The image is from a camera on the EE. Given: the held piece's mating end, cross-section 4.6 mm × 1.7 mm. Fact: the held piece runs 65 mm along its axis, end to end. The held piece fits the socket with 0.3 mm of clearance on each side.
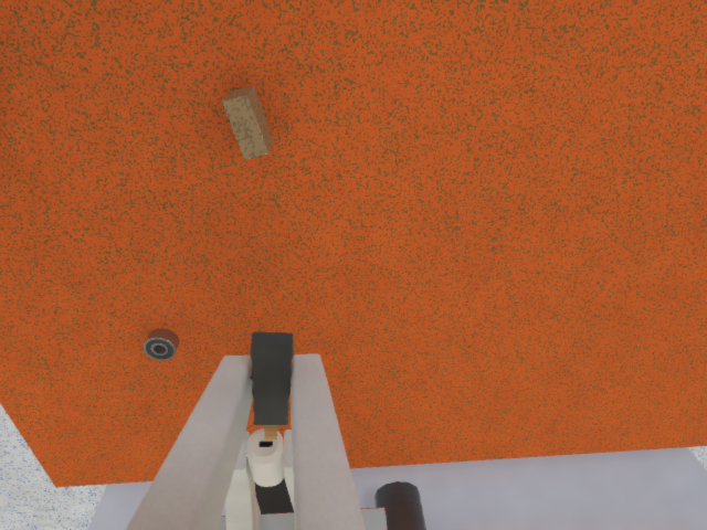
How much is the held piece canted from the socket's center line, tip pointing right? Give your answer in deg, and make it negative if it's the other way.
-4
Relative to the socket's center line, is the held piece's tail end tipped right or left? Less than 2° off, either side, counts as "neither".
right
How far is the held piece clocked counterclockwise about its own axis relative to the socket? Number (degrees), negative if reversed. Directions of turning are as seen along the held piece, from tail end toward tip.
0
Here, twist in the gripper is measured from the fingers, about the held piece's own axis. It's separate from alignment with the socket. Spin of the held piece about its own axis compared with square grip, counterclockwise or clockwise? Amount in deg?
0°
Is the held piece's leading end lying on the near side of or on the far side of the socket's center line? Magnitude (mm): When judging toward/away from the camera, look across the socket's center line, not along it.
2.0 mm to the near side
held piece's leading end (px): (270, 437)
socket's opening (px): (265, 444)
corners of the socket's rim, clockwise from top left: (259, 441), (272, 440), (272, 446), (258, 447)
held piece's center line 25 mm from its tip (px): (271, 406)
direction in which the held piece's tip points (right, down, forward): [-0.14, 0.70, 0.70]
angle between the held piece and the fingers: 65°
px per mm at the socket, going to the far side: 2.5
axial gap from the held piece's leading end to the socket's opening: 9.2 mm
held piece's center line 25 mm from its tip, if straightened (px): (266, 406)
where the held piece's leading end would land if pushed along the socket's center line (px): (272, 447)
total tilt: 4°
